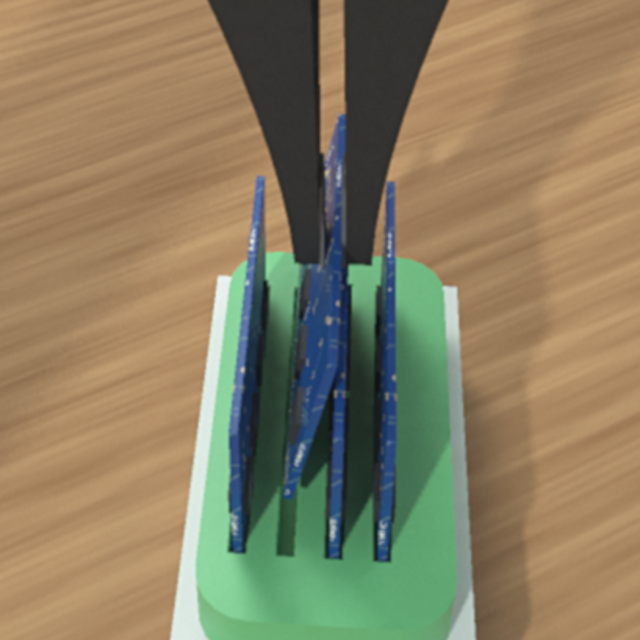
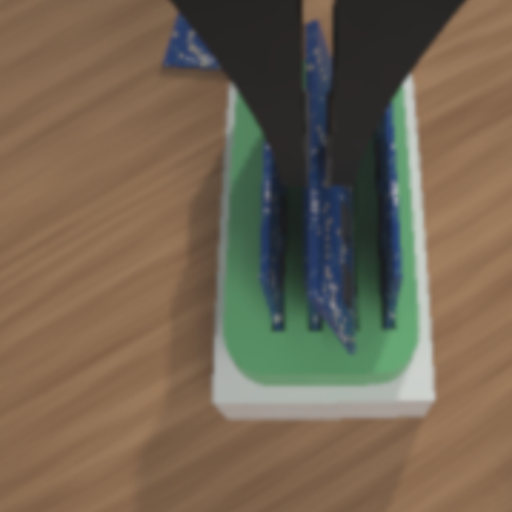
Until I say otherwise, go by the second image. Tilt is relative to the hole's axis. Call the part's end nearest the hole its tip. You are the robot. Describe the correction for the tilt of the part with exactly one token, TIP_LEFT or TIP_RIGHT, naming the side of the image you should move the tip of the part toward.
TIP_LEFT

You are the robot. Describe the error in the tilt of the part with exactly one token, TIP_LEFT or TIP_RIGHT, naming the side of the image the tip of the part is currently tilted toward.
TIP_RIGHT

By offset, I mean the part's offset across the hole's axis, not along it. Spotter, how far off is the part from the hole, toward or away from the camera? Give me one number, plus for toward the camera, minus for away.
+8 mm

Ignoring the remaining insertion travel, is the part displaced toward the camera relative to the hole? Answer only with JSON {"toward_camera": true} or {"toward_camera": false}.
{"toward_camera": true}

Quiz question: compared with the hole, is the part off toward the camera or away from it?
Toward it
